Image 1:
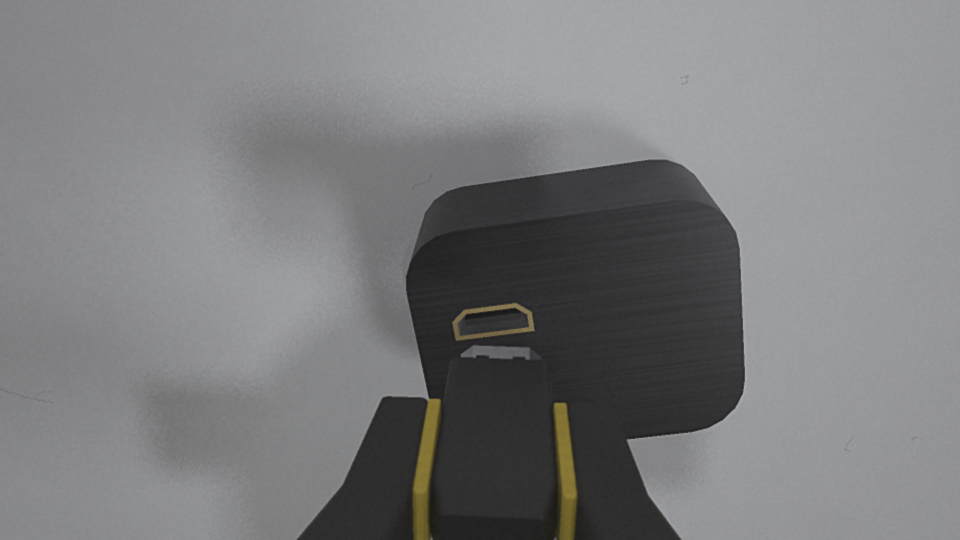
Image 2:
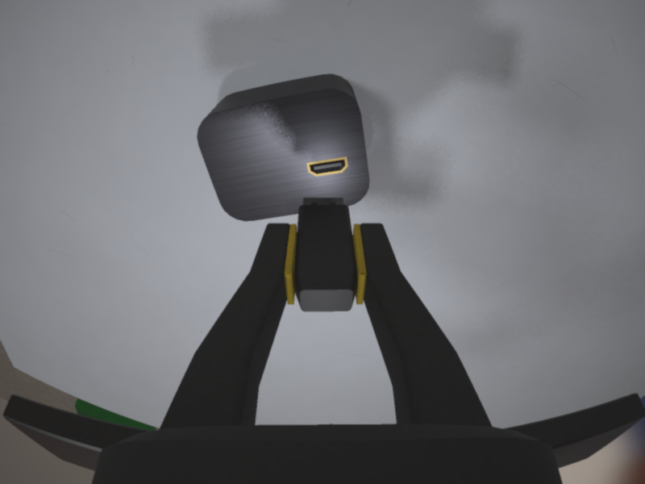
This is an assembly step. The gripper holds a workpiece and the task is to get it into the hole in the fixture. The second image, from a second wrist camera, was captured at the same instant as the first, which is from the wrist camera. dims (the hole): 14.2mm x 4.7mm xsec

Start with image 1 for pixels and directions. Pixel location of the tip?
(501, 357)

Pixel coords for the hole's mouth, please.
(492, 321)

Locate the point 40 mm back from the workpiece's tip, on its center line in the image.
(493, 506)

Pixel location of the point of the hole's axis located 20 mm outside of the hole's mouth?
(490, 370)

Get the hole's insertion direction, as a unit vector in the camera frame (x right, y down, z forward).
[0.03, -0.39, 0.92]

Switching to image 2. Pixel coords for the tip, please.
(323, 202)

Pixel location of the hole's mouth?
(327, 167)

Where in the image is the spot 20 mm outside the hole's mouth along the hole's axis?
(328, 192)

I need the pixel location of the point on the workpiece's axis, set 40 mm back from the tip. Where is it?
(325, 282)

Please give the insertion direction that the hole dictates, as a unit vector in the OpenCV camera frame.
[0.00, -0.62, 0.78]

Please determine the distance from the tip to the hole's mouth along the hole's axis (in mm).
21 mm

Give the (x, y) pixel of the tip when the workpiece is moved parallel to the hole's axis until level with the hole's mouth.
(323, 174)

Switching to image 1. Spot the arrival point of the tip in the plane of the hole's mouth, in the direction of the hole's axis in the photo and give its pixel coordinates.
(502, 305)

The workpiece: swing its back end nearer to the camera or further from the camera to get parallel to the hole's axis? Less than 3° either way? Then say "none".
none

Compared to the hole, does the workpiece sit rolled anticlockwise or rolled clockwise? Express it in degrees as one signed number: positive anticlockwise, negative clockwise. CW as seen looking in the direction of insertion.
-10.0

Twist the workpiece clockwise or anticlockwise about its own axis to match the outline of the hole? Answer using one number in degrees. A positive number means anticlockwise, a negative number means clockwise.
10.0
